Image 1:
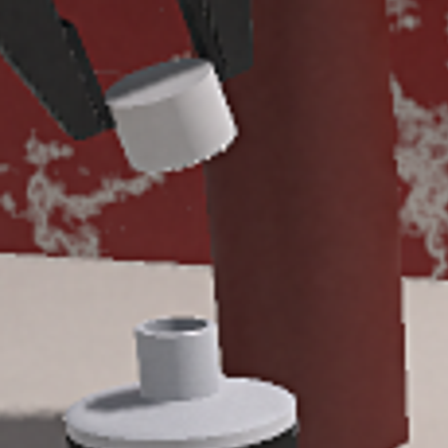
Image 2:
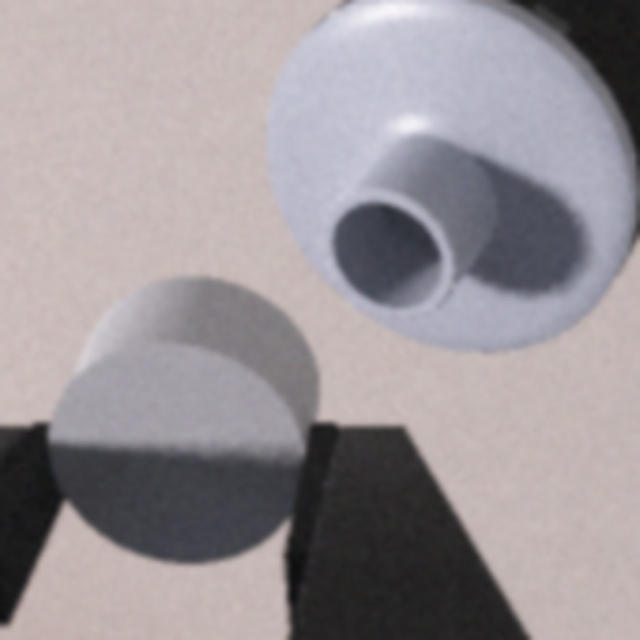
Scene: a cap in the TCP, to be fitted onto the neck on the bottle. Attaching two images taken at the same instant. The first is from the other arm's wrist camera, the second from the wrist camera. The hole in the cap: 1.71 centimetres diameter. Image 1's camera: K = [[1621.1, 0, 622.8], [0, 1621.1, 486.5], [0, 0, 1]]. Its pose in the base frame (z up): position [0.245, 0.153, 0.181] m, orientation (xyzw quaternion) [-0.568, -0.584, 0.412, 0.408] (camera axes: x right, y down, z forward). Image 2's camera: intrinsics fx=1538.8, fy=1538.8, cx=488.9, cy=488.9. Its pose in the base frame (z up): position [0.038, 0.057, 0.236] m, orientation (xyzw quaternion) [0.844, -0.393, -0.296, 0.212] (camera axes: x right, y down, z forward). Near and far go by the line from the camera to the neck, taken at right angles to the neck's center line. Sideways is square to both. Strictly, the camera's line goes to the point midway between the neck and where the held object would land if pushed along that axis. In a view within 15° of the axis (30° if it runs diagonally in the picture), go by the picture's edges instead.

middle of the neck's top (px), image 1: [175, 325]
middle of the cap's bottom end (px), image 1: [183, 147]
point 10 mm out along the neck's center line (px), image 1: [171, 274]
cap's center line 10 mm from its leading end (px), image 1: [163, 97]
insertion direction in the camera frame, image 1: [-0.01, 0.94, 0.33]
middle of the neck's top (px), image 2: [387, 256]
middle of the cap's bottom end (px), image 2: [203, 383]
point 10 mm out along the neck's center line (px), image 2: [349, 304]
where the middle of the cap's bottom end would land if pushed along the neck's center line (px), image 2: [362, 201]
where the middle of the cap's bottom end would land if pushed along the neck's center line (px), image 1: [197, 330]

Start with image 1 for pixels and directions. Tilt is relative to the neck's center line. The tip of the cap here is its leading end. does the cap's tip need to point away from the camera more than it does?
no

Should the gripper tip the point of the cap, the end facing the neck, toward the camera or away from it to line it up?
Toward the camera

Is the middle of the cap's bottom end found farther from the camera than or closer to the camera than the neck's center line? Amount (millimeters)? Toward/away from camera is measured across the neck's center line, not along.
5 mm closer

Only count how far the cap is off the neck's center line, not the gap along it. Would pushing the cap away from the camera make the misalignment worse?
No

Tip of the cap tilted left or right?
Right

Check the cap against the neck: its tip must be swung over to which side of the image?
Left

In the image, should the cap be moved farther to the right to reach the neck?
No

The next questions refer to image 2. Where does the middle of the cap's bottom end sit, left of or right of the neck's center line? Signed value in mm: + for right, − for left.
-6

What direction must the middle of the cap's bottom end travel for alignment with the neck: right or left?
right

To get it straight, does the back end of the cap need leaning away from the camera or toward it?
Away from the camera

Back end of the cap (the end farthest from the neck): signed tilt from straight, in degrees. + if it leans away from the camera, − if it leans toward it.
-18°
